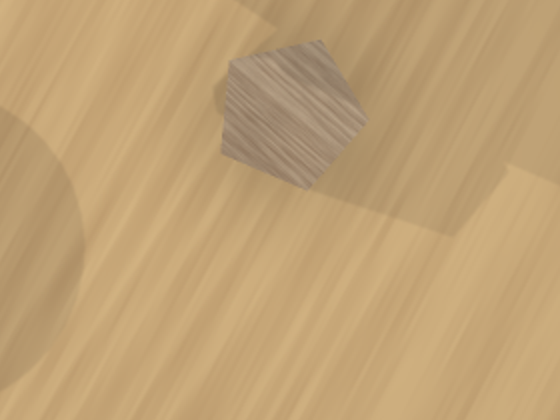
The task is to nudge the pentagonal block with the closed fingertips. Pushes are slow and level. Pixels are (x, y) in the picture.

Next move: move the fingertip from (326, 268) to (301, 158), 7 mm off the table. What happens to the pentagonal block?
It slides along with almost no turn.
